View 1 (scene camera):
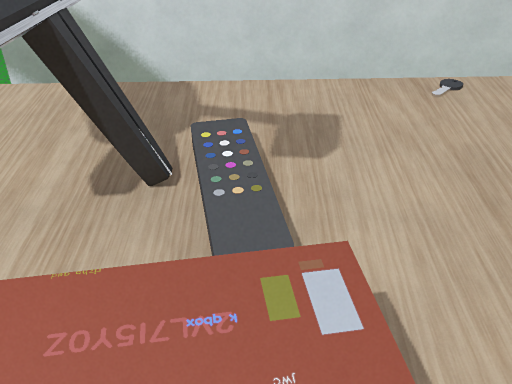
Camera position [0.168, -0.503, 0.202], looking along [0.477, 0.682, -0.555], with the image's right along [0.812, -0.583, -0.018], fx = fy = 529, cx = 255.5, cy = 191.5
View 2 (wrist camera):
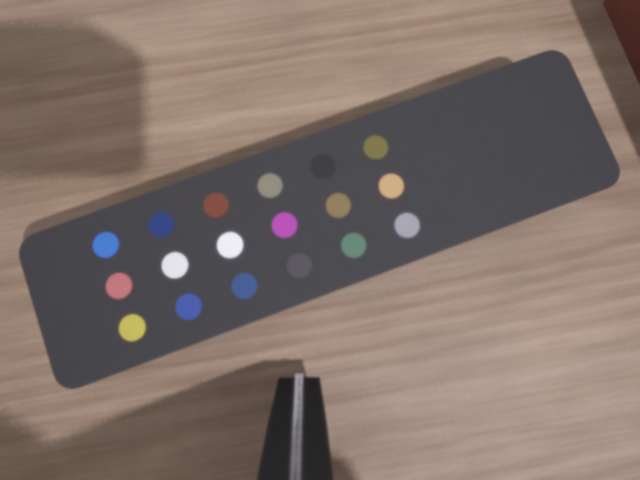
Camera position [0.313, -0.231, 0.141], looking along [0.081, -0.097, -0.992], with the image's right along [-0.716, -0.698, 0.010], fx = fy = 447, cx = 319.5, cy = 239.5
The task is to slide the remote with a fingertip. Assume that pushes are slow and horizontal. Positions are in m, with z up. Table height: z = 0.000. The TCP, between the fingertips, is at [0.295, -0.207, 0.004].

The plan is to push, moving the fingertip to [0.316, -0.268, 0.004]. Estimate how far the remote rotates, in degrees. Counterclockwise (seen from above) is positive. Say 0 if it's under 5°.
12

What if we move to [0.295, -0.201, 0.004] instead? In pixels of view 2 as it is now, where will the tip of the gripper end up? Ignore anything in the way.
[287, 410]
